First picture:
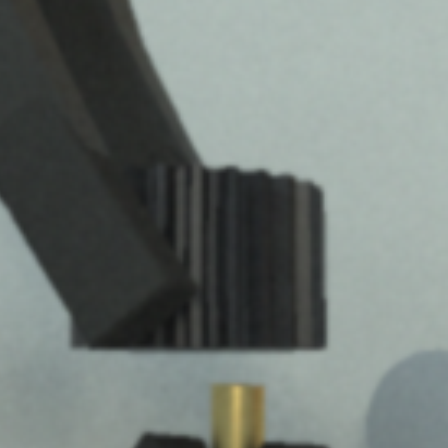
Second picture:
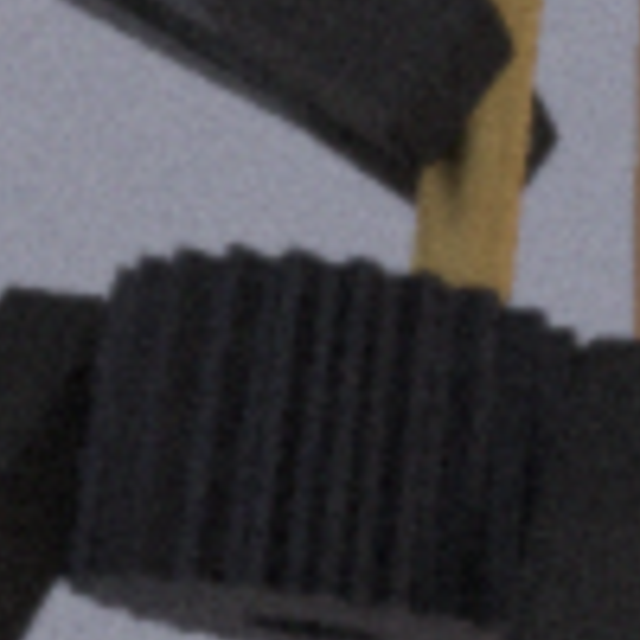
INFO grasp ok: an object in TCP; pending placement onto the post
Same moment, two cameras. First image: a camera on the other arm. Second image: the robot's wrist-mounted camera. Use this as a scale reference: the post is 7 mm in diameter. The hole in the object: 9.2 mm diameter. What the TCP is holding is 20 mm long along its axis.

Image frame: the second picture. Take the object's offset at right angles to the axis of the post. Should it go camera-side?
No.
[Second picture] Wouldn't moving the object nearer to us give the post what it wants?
No
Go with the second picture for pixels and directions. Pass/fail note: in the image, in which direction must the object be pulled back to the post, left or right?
Right
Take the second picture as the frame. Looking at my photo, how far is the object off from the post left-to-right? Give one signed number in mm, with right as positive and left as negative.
-6.8 mm
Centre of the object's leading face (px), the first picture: (199, 350)
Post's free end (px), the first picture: (238, 384)
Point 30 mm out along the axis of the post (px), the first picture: (247, 155)
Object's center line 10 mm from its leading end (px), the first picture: (198, 269)
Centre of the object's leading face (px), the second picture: (351, 334)
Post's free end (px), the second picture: (459, 293)
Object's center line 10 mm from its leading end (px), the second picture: (333, 481)
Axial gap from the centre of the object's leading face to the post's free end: 4.2 mm
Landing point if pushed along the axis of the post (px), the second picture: (358, 272)
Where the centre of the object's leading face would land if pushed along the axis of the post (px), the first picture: (198, 384)
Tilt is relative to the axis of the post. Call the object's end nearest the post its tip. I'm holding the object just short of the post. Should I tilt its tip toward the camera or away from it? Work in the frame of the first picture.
Away from the camera.
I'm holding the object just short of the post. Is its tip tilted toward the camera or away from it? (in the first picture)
Toward the camera.
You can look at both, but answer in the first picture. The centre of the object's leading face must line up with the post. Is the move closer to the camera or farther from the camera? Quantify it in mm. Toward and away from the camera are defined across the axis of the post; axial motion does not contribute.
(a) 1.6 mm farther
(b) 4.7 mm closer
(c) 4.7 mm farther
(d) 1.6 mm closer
c
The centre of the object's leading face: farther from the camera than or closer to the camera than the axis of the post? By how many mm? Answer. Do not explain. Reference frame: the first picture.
4.7 mm closer
